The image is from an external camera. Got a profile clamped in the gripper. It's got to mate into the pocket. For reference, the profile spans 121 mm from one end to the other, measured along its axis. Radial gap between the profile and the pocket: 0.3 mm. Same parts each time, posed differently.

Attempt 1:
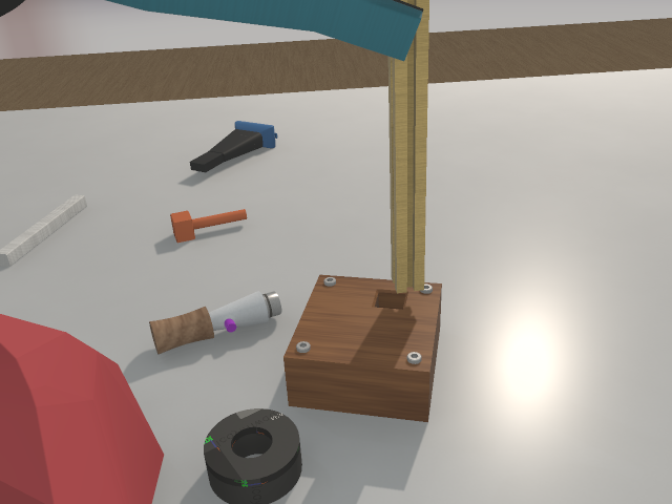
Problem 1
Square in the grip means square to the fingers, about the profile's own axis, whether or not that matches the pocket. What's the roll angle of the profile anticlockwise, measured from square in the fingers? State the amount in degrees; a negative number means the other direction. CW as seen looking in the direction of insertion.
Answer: 19.6
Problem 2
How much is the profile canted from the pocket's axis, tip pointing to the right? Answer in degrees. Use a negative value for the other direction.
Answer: 0.5
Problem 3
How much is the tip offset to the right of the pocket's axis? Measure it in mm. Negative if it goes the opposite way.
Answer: 6
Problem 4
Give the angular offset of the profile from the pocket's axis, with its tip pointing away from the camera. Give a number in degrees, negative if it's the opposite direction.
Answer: 2.8
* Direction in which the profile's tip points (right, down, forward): [0.06, 0.84, 0.53]

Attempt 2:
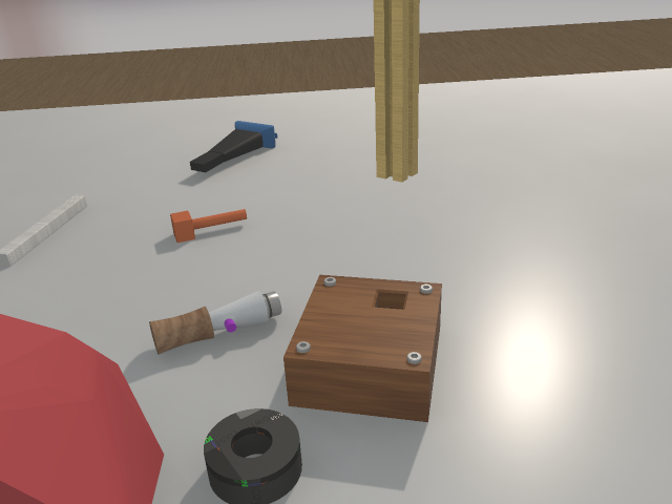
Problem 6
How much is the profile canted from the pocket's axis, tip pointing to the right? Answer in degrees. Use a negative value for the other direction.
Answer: 0.2
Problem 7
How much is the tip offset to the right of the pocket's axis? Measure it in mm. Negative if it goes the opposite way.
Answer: 2
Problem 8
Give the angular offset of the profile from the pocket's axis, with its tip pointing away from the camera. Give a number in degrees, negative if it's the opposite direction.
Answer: -3.4
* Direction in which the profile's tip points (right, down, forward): [0.04, 0.90, 0.44]

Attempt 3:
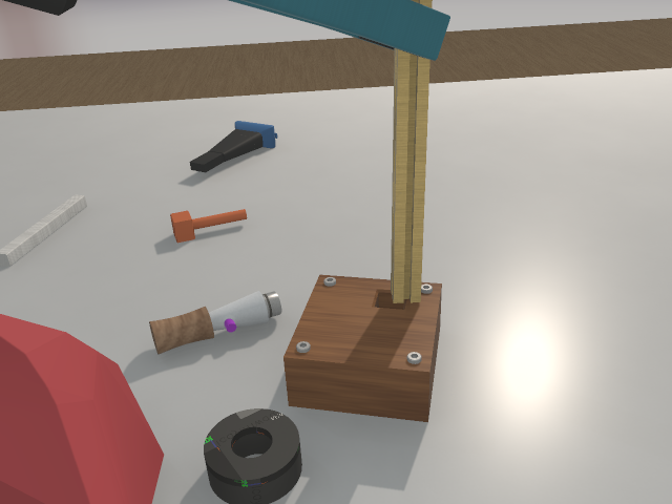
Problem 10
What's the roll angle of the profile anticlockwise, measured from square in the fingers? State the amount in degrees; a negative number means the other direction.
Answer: -24.1
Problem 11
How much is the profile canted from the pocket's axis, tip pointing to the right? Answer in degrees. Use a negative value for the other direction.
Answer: -1.0
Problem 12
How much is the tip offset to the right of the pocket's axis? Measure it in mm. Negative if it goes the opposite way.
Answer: 6
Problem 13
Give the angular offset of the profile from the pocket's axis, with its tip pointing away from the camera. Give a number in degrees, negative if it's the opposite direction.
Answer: -4.2
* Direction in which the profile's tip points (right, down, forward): [0.02, 0.90, 0.43]

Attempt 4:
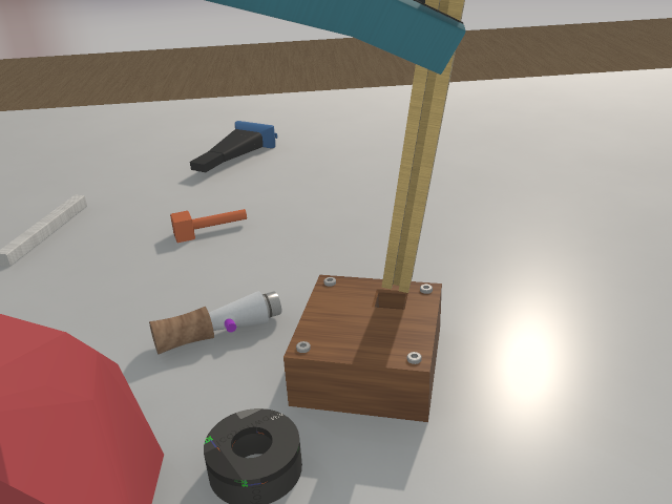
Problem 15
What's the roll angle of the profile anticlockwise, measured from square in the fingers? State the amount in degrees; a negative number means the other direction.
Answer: -10.7
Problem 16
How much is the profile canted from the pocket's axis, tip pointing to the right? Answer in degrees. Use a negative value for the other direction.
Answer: -7.2
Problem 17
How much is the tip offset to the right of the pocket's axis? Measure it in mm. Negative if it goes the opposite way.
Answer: 3
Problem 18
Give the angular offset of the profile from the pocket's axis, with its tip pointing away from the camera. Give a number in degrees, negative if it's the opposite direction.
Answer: 9.6
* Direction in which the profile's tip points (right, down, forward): [-0.07, 0.77, 0.64]

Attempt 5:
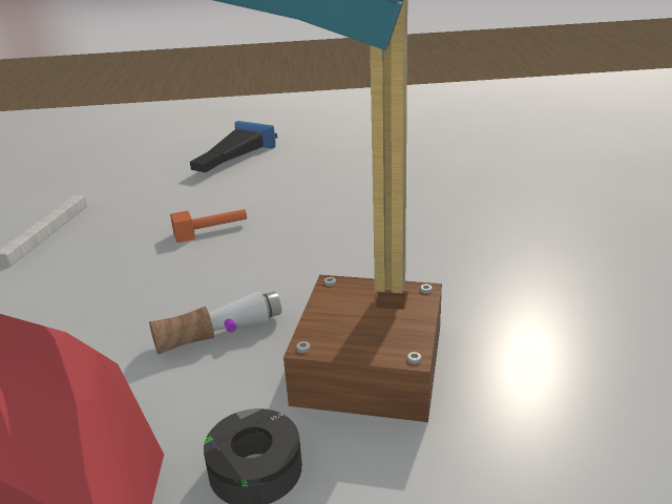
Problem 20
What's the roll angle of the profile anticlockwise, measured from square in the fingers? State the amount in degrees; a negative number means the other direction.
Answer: 0.0
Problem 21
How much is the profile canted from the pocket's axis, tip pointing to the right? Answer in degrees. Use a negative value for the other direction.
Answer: 0.0
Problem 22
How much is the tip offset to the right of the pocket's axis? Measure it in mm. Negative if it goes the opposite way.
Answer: 0
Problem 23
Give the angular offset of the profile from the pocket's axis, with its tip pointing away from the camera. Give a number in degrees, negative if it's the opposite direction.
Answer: 0.0
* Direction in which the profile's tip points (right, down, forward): [0.05, 0.87, 0.49]

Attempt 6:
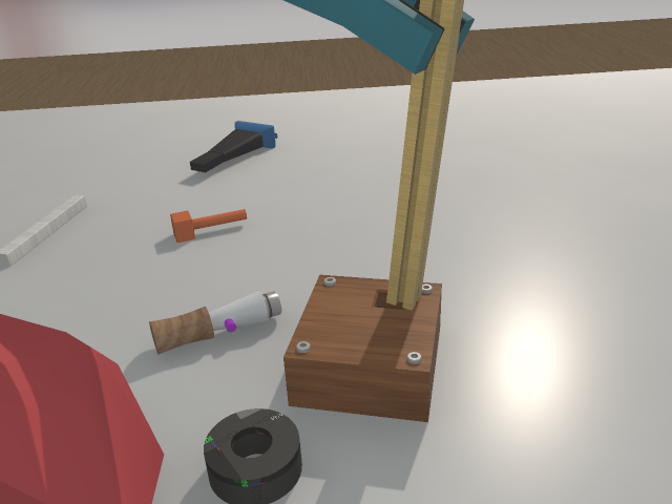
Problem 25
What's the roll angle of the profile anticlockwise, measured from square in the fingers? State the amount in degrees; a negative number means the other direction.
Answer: 12.3
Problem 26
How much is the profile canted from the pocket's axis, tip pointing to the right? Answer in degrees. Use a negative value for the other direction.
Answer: -5.6
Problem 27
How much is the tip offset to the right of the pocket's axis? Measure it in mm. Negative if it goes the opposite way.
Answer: 5
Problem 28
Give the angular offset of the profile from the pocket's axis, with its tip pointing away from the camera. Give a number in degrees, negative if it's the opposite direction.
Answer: 2.6
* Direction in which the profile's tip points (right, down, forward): [-0.05, 0.84, 0.54]

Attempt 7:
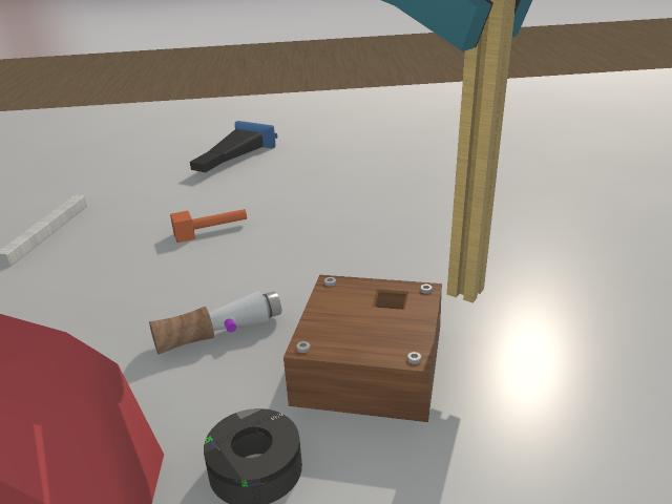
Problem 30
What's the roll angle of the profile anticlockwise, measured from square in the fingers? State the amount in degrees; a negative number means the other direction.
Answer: 16.8
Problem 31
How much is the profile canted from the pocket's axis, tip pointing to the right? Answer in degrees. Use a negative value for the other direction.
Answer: -1.4
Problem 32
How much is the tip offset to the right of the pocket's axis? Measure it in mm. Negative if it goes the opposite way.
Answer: 27
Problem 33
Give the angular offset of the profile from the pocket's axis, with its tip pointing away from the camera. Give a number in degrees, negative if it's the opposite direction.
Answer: 1.6
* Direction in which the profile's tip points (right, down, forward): [0.03, 0.85, 0.52]

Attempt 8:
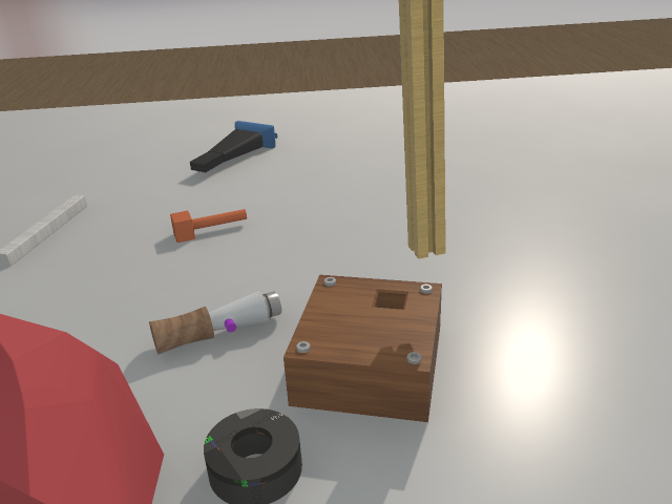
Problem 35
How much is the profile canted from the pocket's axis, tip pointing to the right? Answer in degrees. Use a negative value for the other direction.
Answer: 2.5
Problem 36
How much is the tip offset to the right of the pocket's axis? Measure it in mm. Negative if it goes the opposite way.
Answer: 13
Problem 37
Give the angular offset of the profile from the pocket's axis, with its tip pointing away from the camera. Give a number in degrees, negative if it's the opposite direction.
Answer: -1.2
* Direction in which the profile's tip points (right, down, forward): [0.09, 0.88, 0.47]
